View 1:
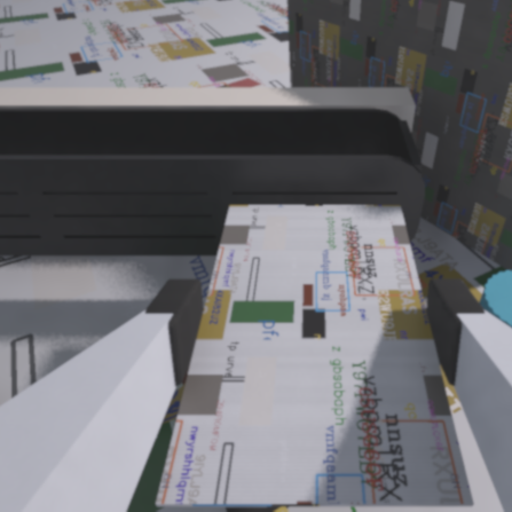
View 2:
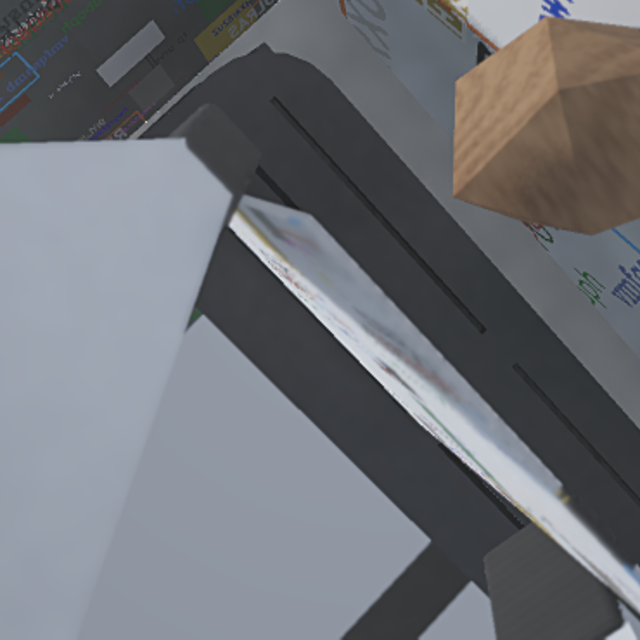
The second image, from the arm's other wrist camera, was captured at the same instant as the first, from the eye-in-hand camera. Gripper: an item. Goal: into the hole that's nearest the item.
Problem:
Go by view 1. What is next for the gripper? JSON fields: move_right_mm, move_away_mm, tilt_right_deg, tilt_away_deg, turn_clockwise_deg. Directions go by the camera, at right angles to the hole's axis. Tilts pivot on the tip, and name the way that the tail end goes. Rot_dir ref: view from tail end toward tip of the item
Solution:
{"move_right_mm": -0.1, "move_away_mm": 0.0, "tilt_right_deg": 0, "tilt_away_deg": 0, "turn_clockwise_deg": 0}
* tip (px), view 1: [315, 205]
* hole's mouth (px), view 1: [314, 193]
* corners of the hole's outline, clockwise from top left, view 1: [235, 191], [394, 191], [393, 194], [236, 194]
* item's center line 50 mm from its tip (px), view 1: [314, 334]
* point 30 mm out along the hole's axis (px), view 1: [314, 255]
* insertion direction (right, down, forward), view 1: [0.00, -0.65, 0.76]
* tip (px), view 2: [310, 306]
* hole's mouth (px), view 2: [301, 300]
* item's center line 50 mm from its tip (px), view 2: [407, 379]
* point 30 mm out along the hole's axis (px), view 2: [346, 333]
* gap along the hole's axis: 7 mm
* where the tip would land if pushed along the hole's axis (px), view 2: [301, 299]
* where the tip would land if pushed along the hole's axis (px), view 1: [315, 193]
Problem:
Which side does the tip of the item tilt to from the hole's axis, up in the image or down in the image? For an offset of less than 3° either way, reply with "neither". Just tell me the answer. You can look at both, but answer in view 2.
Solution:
neither
